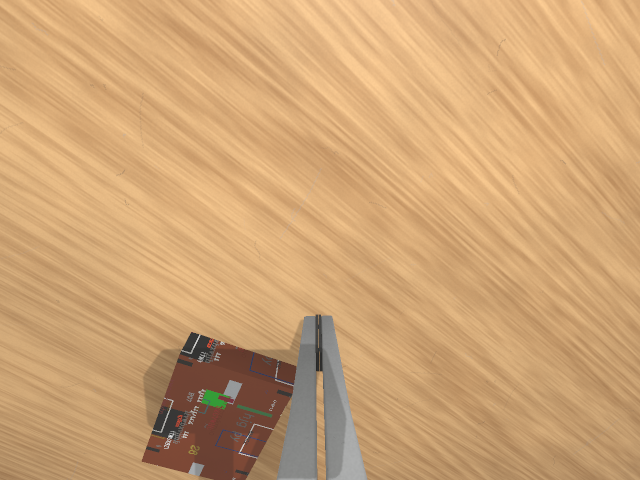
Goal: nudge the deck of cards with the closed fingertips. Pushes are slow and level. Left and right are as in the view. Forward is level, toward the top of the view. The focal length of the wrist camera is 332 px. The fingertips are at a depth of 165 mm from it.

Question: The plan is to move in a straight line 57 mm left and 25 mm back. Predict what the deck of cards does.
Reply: It slides, and turns counterclockwise by about 15° (seen from above).

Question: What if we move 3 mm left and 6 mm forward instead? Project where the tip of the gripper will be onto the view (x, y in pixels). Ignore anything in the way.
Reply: [312, 313]

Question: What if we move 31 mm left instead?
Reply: [256, 323]
